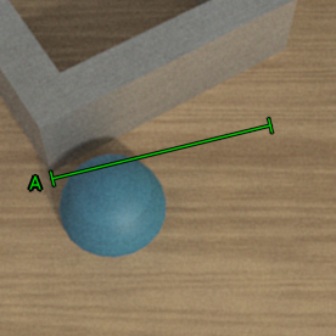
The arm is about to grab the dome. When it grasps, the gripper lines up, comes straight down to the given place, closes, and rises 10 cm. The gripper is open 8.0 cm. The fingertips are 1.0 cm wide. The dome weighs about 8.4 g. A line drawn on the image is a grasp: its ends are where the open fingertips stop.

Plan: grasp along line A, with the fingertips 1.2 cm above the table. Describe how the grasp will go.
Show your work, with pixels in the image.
Open fingertips: (52, 178) and (270, 125)
Way in: clear.
The fingers overlap it by 0.6 cm from their tips.
They meet a corner or a slope.
That's too steep for friction to hold.
Answer: It slips out as the fingers close.
